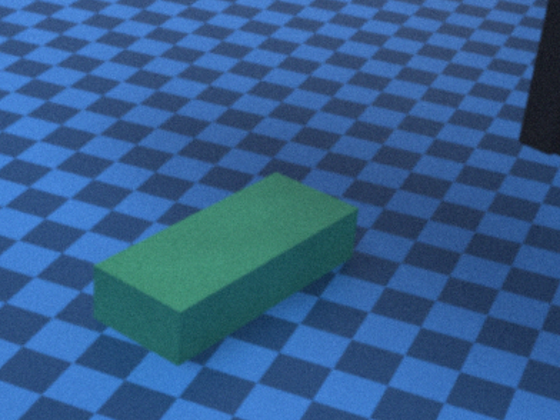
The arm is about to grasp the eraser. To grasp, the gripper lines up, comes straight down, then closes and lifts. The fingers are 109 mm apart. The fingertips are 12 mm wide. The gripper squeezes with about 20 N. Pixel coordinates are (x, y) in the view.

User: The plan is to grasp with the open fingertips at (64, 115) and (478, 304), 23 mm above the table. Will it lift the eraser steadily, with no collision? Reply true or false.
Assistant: false
